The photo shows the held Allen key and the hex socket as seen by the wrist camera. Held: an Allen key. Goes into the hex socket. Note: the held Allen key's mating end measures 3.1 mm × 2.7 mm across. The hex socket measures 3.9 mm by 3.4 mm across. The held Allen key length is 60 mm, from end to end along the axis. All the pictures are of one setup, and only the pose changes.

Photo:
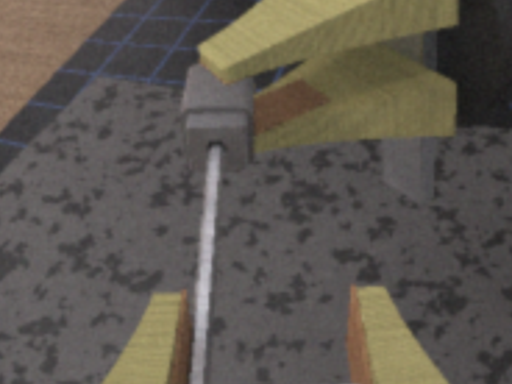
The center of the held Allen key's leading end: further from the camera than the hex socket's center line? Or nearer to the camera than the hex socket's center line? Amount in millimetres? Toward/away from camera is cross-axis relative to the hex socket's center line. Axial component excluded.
0.0 mm
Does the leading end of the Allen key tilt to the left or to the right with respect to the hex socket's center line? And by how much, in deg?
0 degrees
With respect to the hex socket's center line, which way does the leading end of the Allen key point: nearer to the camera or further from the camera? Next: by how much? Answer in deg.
0 degrees

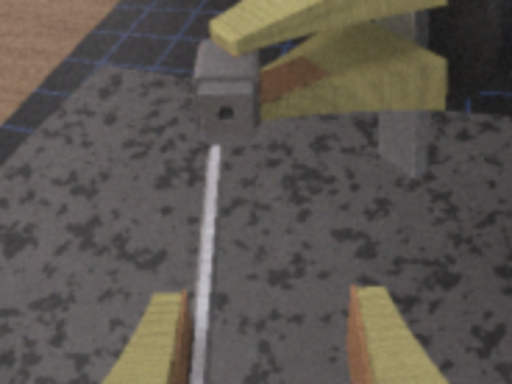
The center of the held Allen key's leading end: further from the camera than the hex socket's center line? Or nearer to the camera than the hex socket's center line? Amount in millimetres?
0.4 mm nearer
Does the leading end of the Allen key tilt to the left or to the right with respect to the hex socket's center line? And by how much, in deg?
0 degrees
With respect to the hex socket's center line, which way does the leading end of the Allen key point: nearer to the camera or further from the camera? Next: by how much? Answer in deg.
0 degrees

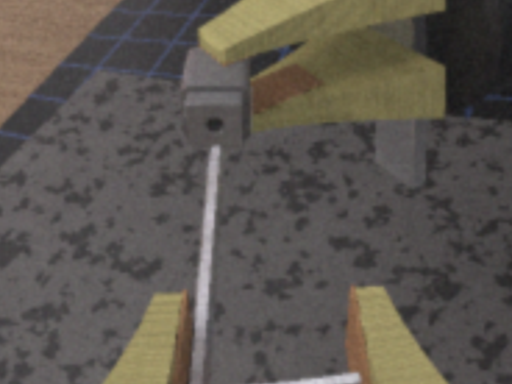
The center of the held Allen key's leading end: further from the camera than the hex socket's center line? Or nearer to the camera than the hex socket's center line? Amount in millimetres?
0.4 mm further
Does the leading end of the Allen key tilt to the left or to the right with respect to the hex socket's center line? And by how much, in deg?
0 degrees
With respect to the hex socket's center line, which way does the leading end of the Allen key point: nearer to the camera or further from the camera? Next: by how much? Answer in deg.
0 degrees
